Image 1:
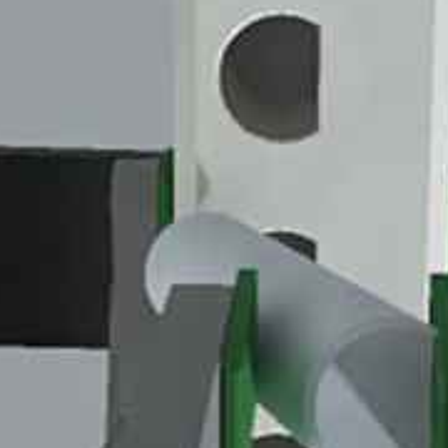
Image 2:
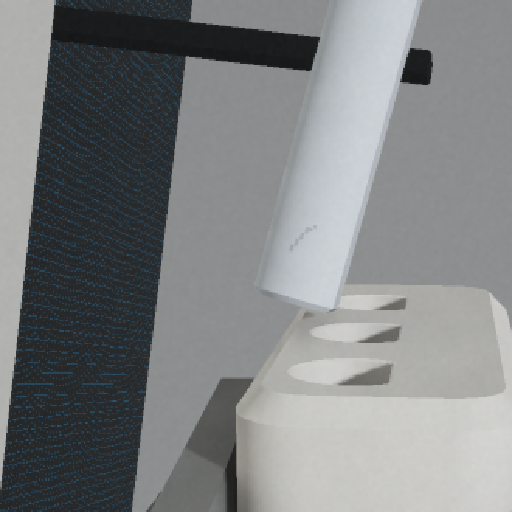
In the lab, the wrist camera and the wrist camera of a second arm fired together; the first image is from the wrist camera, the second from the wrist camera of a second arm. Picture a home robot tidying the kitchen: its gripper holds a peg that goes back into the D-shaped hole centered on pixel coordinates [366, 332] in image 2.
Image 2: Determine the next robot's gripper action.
Tilt the peg's rear end 15° left and 8° towards the camera, pivoting on its tip. Shift the peg 0.0068 m right and 0.0029 m towards the camera. Then guide it straight in.
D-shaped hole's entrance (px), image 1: x=279, y=291
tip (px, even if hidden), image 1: x=205, y=273
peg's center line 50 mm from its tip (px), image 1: x=333, y=363
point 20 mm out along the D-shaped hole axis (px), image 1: x=271, y=358
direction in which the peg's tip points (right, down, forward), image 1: [-0.23, -0.17, 0.96]
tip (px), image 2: x=304, y=305
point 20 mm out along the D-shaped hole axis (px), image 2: x=368, y=143
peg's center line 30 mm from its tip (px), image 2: x=377, y=35
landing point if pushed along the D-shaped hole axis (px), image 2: x=304, y=327
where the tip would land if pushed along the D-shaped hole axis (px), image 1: x=206, y=266
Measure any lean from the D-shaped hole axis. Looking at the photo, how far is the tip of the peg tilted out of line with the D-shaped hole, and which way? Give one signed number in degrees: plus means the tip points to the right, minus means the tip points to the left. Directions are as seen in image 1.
-13°
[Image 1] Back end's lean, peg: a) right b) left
a
